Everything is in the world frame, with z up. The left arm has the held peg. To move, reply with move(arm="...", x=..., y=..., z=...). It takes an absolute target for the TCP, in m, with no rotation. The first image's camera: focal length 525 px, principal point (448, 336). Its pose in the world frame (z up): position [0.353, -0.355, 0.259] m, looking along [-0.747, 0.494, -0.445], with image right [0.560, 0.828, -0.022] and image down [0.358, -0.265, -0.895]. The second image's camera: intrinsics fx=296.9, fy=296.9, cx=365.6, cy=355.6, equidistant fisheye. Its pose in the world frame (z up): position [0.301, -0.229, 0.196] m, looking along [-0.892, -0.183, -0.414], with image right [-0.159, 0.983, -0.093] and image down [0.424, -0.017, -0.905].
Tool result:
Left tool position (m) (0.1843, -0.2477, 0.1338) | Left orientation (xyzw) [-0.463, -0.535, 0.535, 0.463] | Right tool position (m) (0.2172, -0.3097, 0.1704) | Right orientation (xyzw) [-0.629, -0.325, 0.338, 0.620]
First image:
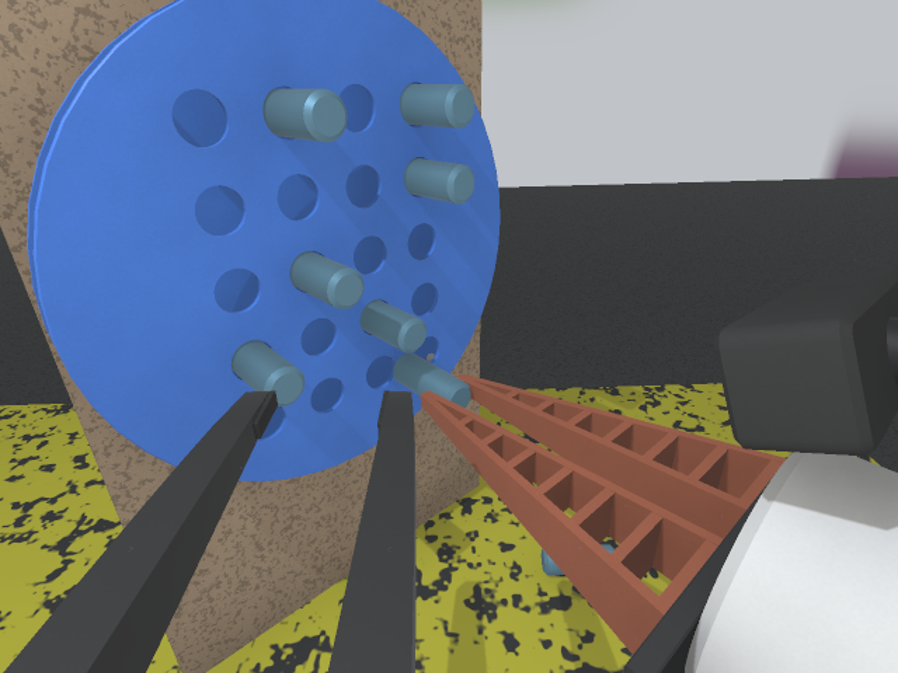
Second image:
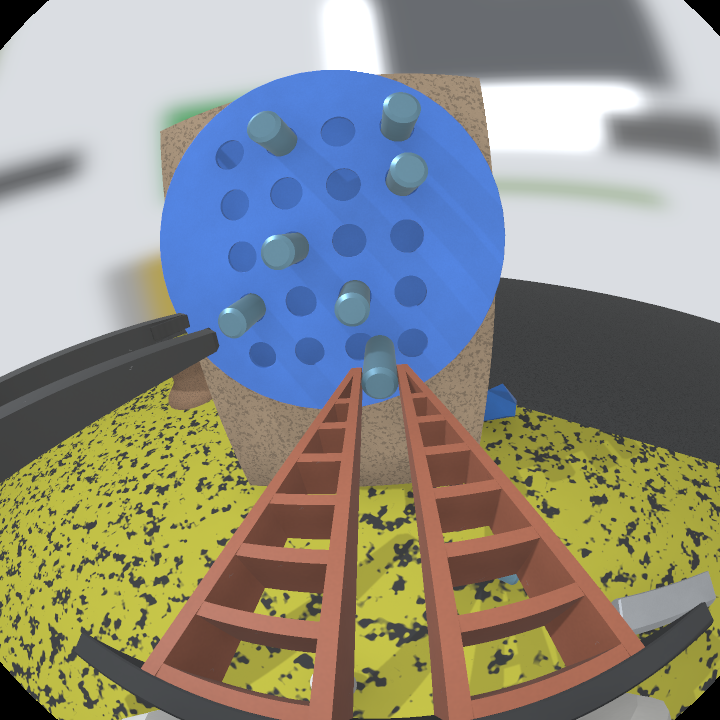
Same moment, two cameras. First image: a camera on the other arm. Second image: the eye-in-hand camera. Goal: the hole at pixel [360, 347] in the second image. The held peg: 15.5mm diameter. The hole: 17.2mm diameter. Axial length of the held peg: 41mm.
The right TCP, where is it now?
(0.2172, -0.3097, 0.1704)

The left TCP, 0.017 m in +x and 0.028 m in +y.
move(arm="left", x=0.2013, y=-0.2197, z=0.1338)
